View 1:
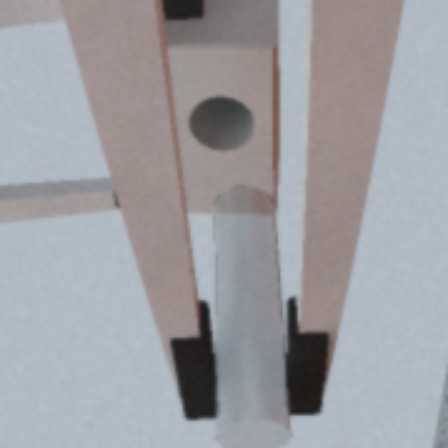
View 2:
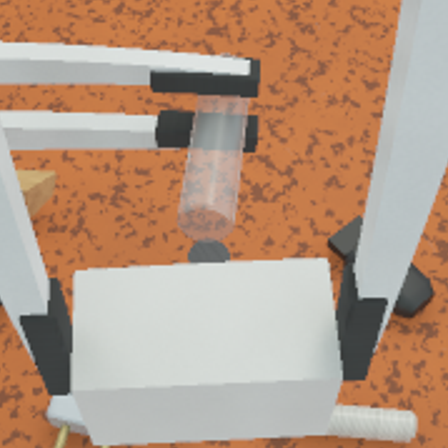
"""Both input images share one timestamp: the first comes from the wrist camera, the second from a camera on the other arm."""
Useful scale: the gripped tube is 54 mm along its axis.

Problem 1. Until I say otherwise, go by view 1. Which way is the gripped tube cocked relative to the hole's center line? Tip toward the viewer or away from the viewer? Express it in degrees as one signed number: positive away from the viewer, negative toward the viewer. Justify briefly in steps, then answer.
If it were straight, the gripped tube would be seen about 39° from end-on
It's seen about 48° from end-on
Its rear end leans 48 - 39 = 9° away from the viewer, so its tip points toward the viewer
Answer: -9
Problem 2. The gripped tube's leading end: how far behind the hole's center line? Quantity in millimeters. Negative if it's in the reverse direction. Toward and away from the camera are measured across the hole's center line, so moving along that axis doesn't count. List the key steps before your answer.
View 1: tip at (243, 205), hole at (222, 124)
View 2: tip at (205, 226), hole at (186, 304)
Let g be the gap along the axis, d the offset away from view 1's camera, and s the offset to the right in view 1
s ≈ 6.9 mm
In view 1 it looks 16.2 mm out along the axis: 0.56 g + 0.83 d - 0.03 s = 16.2
In view 2 it looks 17.5 mm out along the axis: 0.87 g + 0.08 d - 0.49 s = 17.5
Solving: g = 23.7 mm, d = 3.8 mm
Answer: 3.8
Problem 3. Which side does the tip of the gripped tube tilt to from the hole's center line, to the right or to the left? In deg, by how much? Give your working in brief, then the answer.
Tip at (243, 205)
50 mm back along its center line: (253, 415)
If it were straight, that would be at (225, 391)
The difference has a component of 31.0 px to the right
At about 5.76 px/mm, that's 31.0 / 5.76 = 5.4 mm
Its rear end leans asin(5.4 / 50) = 6° that way, so its tip points to the left
Answer: 6° left
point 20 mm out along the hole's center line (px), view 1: (214, 176)
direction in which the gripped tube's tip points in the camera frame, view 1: [-0.03, -0.89, 0.46]
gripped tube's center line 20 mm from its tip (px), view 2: (214, 163)
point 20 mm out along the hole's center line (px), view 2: (183, 224)
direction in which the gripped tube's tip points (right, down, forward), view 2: [-0.12, 0.87, -0.47]
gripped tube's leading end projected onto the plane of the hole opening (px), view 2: (210, 317)
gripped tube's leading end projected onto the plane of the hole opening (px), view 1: (250, 141)
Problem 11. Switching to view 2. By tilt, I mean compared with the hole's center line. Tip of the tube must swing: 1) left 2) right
2
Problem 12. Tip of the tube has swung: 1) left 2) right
1
